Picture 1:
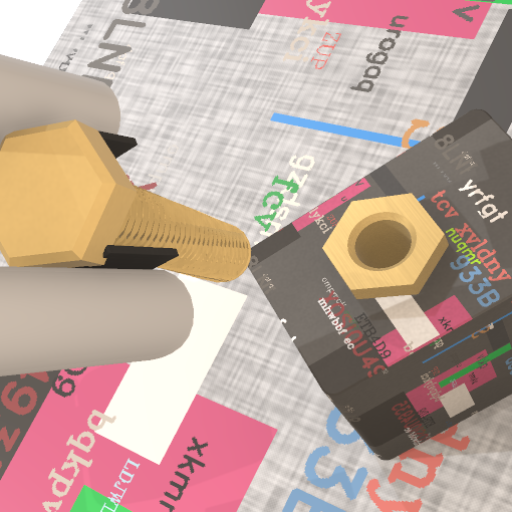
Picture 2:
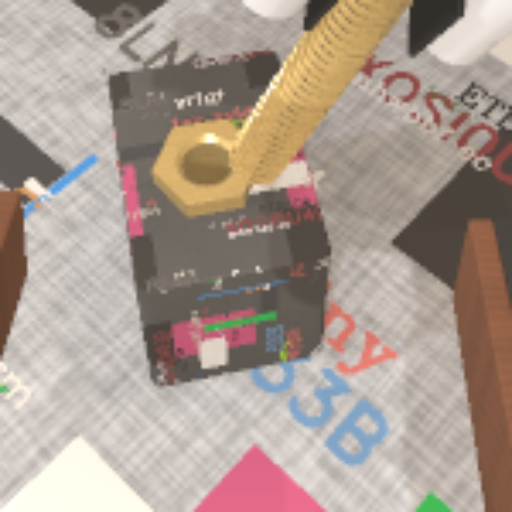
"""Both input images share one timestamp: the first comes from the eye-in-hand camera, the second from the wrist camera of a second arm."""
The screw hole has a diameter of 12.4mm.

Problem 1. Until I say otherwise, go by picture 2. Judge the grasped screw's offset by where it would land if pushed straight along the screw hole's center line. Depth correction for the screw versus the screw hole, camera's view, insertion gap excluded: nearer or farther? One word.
farther
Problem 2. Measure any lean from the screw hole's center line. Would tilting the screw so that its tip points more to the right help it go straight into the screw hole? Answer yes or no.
yes
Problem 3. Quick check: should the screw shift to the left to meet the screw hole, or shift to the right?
It should shift to the left.
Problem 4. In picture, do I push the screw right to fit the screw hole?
No
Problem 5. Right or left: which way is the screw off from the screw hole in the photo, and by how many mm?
Right, 10.3 mm
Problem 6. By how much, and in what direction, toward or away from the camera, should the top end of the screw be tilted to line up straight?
6° away from the camera
